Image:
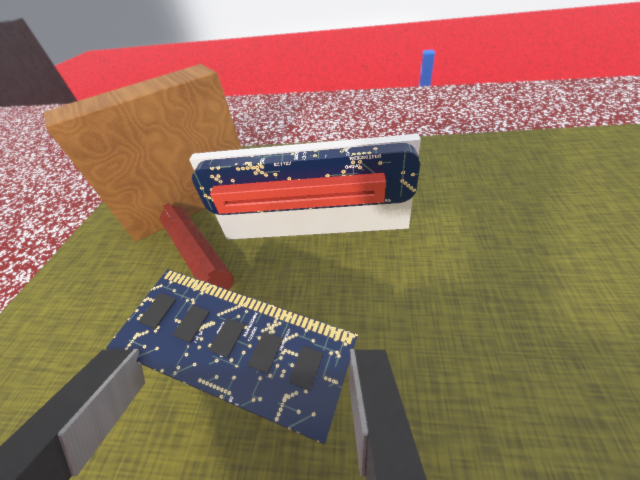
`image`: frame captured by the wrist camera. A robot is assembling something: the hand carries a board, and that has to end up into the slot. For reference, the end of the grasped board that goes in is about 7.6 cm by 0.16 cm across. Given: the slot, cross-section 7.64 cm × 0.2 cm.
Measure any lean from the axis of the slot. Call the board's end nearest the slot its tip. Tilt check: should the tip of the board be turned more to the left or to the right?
left
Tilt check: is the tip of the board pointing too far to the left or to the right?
right
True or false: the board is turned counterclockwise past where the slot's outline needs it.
False
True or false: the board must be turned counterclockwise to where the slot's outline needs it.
True
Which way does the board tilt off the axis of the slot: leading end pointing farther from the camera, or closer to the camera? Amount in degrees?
Closer, 10.7°
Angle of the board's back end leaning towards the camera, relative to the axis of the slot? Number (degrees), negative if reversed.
-10.7
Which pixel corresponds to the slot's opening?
(297, 198)
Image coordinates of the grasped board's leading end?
(255, 299)
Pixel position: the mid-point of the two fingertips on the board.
(245, 365)
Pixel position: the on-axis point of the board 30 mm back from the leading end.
(210, 384)
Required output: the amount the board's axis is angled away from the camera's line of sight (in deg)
70.7°
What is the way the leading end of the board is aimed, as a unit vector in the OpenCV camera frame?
[0.34, -0.75, 0.56]
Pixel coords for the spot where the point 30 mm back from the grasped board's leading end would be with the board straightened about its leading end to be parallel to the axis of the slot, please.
(238, 387)
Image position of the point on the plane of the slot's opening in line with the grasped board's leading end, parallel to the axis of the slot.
(277, 193)
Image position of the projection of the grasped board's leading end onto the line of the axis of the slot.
(284, 304)
